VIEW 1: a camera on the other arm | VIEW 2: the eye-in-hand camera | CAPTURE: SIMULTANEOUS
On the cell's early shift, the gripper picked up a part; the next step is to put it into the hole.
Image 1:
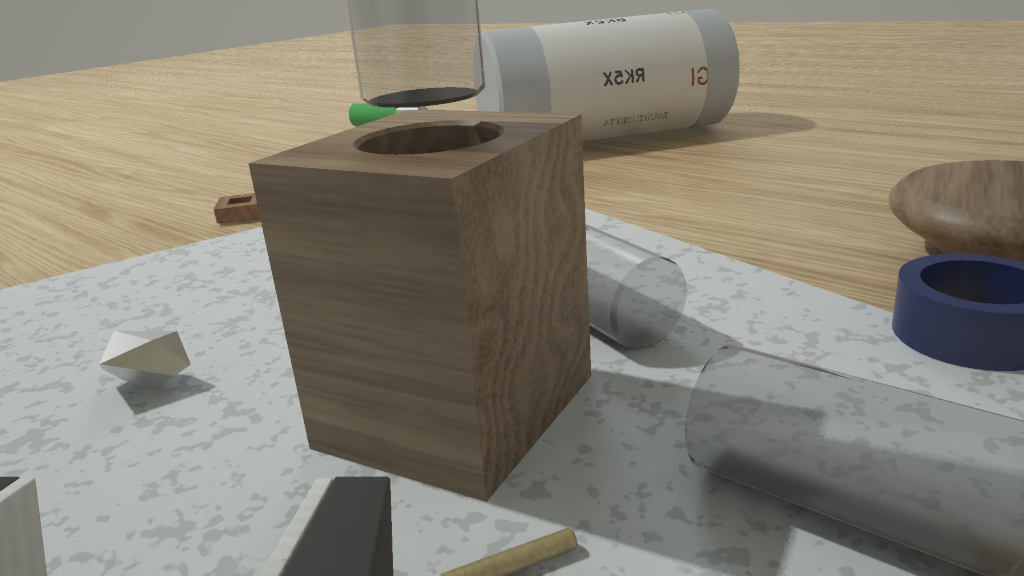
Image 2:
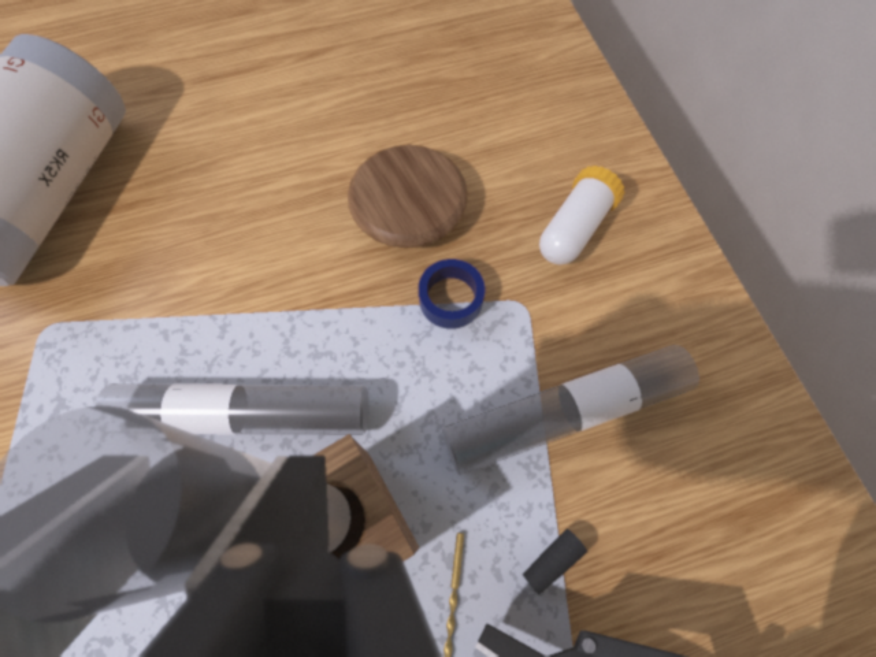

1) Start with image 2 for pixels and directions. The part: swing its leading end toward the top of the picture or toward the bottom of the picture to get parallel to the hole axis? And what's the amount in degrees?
0°
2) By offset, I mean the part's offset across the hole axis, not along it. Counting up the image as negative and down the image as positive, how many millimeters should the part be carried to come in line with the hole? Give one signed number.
+0.9 mm
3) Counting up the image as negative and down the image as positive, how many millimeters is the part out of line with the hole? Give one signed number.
-0.9 mm
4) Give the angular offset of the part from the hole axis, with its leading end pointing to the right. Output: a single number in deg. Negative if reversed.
0
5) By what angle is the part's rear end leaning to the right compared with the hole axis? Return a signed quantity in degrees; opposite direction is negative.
0
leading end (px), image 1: (423, 96)
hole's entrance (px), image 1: (429, 136)
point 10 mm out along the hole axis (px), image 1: (423, 83)
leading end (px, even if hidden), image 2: (315, 519)
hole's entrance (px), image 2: (326, 522)
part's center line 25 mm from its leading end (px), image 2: (297, 518)
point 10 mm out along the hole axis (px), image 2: (320, 521)
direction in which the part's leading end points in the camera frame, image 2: [0.00, 0.36, 0.93]
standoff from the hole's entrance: 7.1 mm
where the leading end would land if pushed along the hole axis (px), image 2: (320, 519)
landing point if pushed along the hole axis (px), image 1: (428, 133)
